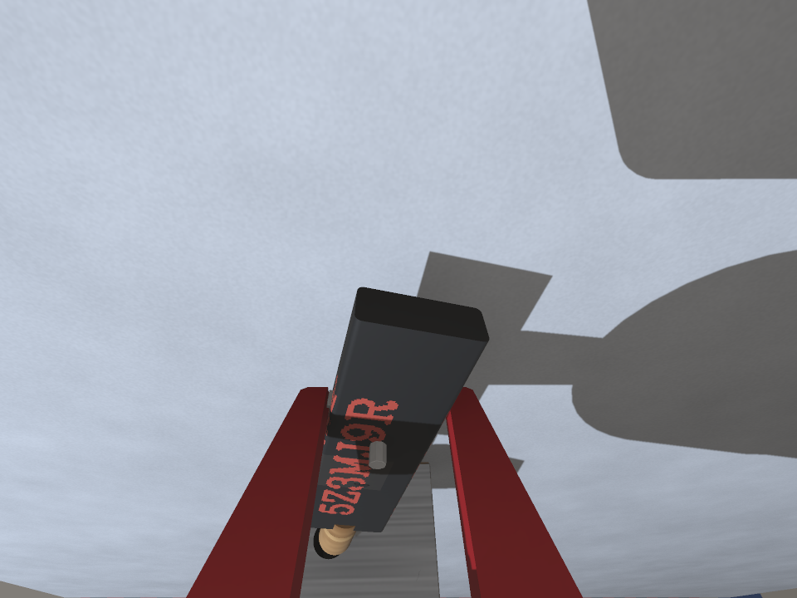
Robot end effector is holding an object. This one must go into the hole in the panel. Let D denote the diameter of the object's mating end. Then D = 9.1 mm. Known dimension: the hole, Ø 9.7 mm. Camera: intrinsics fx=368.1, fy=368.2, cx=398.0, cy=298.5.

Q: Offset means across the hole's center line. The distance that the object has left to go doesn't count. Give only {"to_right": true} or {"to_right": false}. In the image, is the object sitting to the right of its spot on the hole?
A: {"to_right": true}
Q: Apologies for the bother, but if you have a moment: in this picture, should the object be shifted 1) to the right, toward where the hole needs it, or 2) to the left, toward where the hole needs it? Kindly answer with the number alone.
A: 2
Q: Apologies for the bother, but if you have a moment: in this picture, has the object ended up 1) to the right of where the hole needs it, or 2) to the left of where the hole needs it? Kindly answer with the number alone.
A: 1
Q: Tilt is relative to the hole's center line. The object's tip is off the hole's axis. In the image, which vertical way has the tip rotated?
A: Down
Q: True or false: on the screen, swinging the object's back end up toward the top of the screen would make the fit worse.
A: True
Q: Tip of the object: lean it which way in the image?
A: Right
